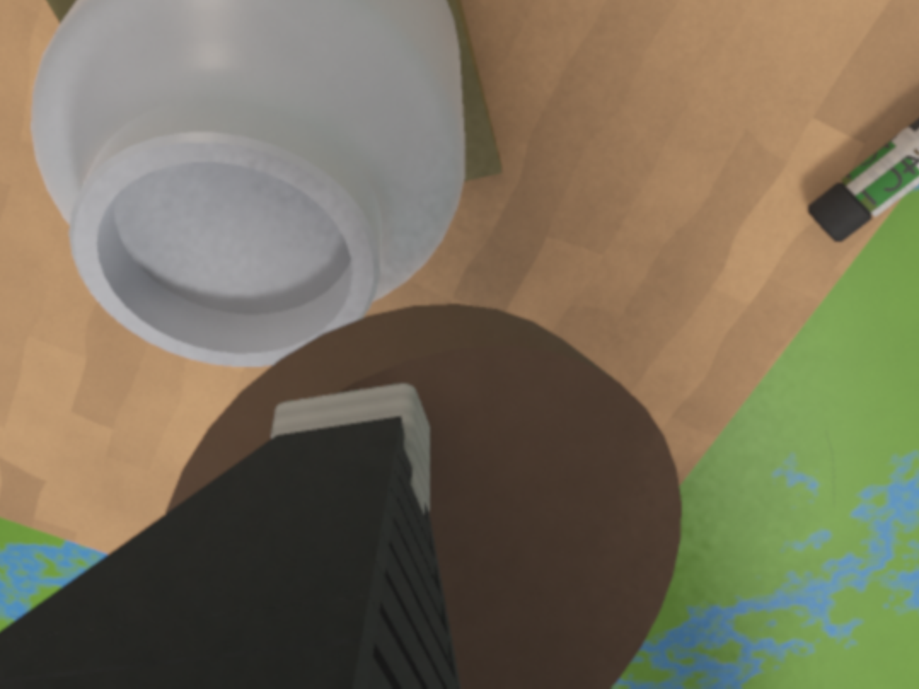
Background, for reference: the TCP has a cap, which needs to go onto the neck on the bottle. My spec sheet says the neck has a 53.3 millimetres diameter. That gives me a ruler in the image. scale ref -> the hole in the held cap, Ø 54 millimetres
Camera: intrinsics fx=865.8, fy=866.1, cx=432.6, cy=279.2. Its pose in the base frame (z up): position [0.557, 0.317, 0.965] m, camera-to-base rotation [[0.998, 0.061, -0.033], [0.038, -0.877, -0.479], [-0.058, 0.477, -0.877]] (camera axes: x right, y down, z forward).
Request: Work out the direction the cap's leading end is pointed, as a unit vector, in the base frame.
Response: [-0.41, -0.16, -0.90]

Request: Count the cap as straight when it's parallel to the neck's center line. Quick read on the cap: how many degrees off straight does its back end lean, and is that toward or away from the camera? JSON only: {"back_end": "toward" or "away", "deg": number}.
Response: {"back_end": "toward", "deg": 25}

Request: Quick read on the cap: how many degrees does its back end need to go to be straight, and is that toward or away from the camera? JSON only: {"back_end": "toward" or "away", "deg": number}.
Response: {"back_end": "away", "deg": 25}

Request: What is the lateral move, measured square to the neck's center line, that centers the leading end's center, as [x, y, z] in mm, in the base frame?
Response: [-32.9, -8.4, 0.4]

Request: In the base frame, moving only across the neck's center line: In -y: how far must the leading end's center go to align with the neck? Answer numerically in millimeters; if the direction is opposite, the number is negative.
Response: 8.4

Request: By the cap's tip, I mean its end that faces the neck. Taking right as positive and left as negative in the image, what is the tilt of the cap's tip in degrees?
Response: -16°

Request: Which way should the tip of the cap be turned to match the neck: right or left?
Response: Right

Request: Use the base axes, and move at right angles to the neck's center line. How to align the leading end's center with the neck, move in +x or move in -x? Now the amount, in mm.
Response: -x, 32.9 mm

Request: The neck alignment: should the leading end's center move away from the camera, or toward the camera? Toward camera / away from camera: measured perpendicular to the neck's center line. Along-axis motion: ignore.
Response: away
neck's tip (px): (226, 267)
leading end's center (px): (412, 533)
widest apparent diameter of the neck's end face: 303 px
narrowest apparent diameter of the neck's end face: 218 px
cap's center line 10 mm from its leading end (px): (443, 585)
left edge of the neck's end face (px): (74, 245)
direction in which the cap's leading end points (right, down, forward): [-0.36, -0.32, 0.88]
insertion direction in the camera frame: [-0.01, -0.67, 0.75]
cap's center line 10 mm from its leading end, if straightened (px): (411, 612)
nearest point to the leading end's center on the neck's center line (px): (147, 566)
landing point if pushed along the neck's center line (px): (417, 233)
